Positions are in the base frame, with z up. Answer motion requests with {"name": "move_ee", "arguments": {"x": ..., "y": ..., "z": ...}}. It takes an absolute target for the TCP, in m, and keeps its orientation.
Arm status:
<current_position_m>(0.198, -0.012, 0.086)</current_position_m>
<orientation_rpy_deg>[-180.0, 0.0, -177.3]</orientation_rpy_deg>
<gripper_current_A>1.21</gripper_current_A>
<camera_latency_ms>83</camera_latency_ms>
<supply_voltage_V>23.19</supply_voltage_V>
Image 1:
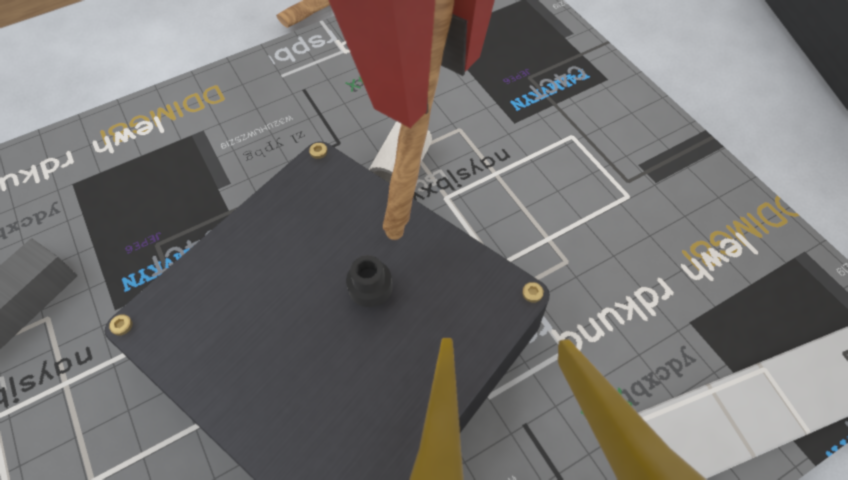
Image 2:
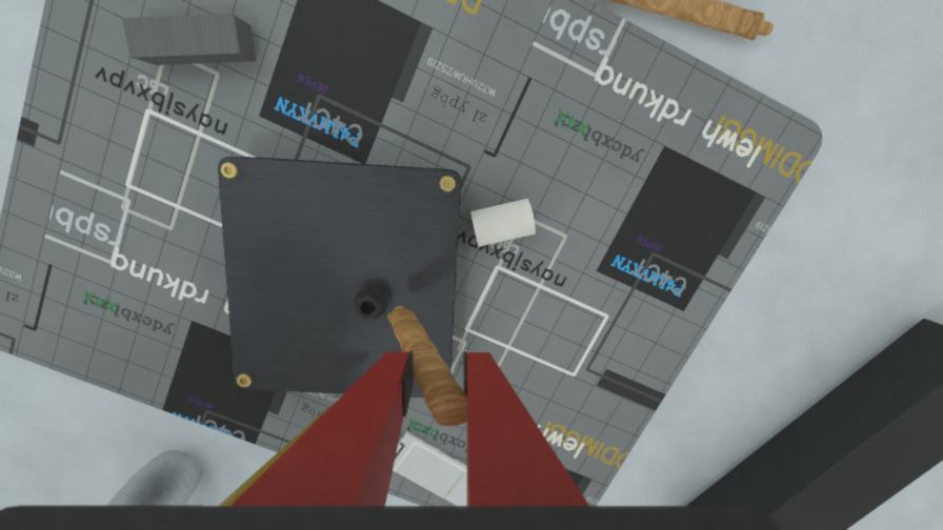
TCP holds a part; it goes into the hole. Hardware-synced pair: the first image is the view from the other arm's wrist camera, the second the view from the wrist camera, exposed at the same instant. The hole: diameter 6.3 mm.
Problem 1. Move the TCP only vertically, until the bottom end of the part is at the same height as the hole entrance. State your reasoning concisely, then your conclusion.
Now at (0.198, -0.012, 0.086)
Move by (0.000, 0.000, -0.003)
x: 0.198 + 0.000 = 0.198
y: -0.012 + 0.000 = -0.012
z: 0.086 - 0.003 = 0.083
Final answer: {"name": "move_ee", "arguments": {"x": 0.198, "y": -0.012, "z": 0.083}}

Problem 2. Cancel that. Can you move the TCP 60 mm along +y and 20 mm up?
{"name": "move_ee", "arguments": {"x": 0.198, "y": 0.048, "z": 0.106}}
